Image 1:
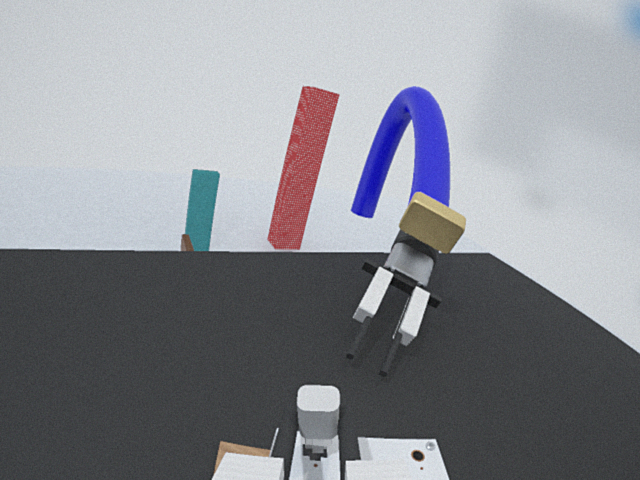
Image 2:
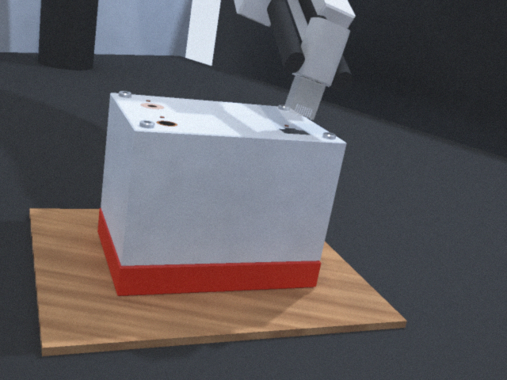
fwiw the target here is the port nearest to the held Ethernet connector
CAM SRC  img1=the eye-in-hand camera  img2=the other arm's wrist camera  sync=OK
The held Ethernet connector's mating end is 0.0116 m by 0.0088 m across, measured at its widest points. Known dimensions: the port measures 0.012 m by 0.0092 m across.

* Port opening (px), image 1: [315, 451]
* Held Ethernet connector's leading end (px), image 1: [318, 443]
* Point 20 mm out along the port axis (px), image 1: [325, 427]
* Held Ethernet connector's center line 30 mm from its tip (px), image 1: [318, 409]
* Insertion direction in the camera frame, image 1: [-0.25, 0.90, 0.36]
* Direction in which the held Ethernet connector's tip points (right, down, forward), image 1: [-0.01, 0.87, 0.50]
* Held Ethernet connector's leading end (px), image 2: [298, 114]
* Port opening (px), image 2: [294, 131]
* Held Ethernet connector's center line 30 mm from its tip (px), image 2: [323, 45]
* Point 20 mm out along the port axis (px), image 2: [303, 84]
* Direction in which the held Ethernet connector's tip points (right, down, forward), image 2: [-0.33, 0.94, 0.12]
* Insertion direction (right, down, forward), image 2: [-0.16, 0.93, 0.33]
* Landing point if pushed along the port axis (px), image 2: [295, 131]
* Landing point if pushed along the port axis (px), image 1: [314, 451]
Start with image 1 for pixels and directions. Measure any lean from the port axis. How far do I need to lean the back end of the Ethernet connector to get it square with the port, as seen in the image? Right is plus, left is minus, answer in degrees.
10.2°
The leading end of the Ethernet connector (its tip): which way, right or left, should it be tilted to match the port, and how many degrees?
Left, 10.2°
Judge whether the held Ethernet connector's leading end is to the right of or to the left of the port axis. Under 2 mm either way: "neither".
neither
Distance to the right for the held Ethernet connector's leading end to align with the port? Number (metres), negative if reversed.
0.000
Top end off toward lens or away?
toward
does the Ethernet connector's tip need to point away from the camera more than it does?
no
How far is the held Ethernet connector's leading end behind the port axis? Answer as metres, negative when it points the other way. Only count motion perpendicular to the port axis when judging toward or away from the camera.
0.000
